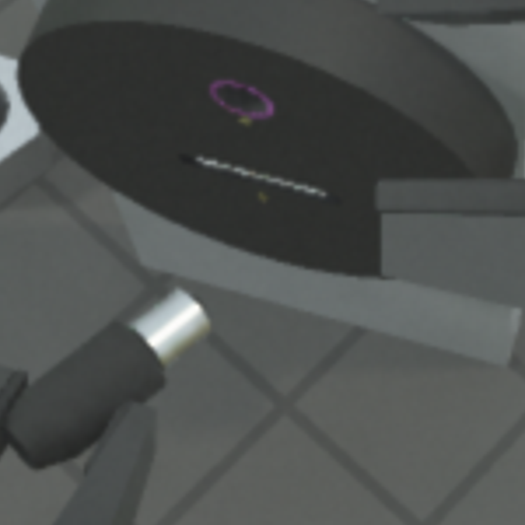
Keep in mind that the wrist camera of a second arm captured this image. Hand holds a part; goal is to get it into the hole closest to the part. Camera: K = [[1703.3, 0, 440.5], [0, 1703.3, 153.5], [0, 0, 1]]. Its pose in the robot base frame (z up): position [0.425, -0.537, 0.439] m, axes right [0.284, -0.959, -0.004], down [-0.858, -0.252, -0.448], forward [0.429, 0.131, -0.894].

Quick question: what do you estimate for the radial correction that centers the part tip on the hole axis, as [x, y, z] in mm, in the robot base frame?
[0.0, 6.3, 1.8]

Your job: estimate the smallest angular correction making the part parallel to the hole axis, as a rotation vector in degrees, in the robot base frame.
[0, -9, 28]

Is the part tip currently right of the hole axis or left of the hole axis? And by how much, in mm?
Right, 6.5 mm

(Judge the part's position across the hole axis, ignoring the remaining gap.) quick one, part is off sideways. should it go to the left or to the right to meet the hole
to the left

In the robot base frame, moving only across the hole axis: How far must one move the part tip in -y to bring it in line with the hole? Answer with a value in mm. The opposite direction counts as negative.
-6.3

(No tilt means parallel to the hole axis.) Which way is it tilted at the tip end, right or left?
right

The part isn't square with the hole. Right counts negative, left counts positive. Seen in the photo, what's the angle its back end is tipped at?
30°

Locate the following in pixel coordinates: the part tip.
[198, 306]

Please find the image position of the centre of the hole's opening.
[241, 99]

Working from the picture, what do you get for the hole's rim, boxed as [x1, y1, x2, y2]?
[214, 84, 268, 114]

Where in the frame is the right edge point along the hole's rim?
[268, 109]

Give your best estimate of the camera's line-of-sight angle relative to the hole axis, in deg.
65°

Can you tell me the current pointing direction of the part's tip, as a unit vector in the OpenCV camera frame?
[0.70, -0.56, 0.44]

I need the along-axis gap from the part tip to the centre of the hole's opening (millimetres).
41.3 mm

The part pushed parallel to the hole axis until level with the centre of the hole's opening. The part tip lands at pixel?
[273, 112]

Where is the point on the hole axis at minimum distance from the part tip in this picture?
[164, 293]
